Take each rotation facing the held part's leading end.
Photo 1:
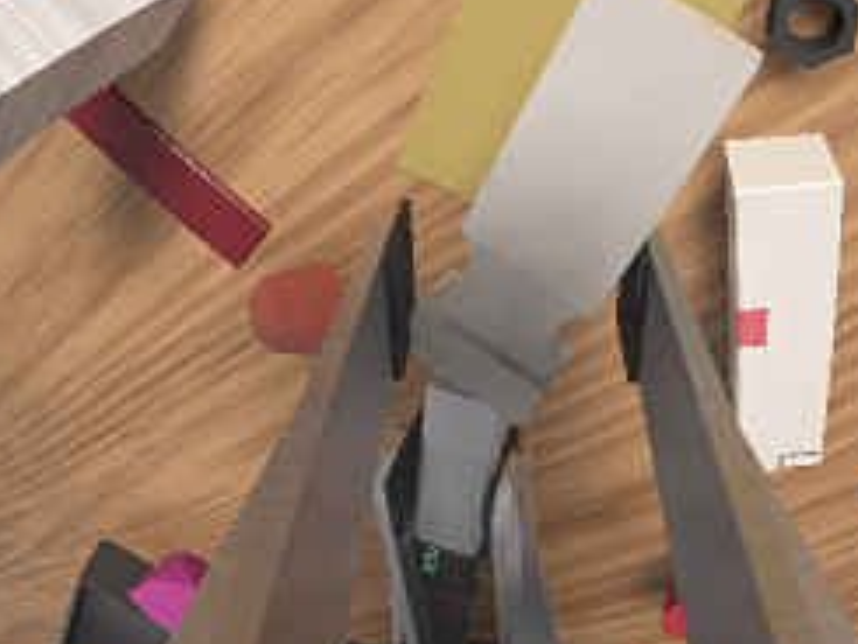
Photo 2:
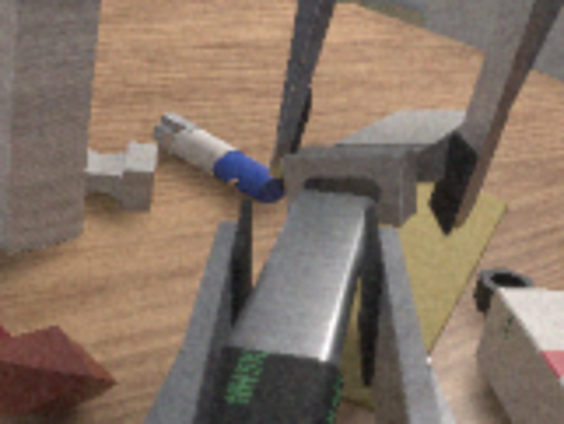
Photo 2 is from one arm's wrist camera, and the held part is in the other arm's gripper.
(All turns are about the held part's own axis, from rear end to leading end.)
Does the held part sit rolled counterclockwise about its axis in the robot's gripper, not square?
Yes
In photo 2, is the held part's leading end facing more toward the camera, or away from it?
Toward
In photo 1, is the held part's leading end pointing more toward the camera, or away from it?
Away
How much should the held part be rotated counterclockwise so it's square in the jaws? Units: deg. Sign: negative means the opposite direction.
-24
